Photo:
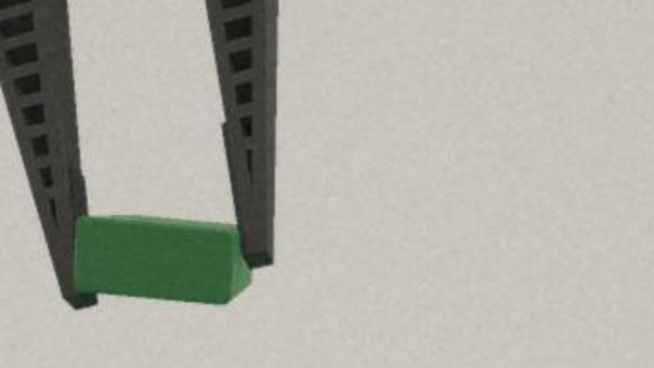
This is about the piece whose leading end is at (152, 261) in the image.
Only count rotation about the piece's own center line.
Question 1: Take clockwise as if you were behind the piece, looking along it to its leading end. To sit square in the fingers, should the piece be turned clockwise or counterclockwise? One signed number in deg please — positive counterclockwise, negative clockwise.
-18

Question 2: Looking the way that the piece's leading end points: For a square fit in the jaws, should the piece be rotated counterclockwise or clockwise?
Clockwise
